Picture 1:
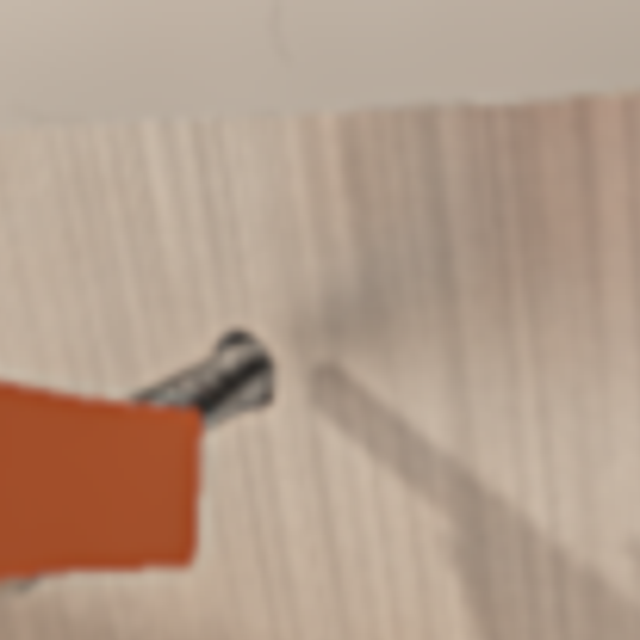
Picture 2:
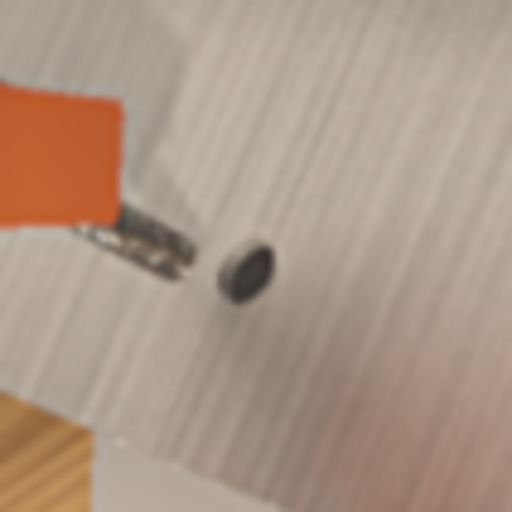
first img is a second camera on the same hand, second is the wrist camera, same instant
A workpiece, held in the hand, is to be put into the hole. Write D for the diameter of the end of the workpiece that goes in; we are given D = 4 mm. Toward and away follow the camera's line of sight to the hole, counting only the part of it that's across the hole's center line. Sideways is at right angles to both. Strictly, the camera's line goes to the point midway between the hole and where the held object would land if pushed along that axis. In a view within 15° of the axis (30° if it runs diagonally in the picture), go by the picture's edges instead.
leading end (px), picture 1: (253, 370)
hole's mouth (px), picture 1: (244, 371)
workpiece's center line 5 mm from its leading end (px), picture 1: (201, 397)
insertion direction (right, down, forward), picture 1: [0.73, -0.42, 0.53]
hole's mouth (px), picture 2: (246, 270)
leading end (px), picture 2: (179, 262)
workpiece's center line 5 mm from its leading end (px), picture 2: (135, 237)
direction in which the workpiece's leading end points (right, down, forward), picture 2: [0.74, 0.37, 0.56]
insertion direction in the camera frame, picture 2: [0.70, 0.36, 0.62]
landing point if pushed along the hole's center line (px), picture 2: (203, 277)
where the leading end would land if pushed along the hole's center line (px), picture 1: (287, 354)
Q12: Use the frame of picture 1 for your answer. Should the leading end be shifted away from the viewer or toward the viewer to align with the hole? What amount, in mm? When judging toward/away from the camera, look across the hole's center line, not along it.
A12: away, 4 mm
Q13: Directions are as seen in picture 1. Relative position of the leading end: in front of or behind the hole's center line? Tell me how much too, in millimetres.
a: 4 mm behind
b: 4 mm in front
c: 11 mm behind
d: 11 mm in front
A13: b
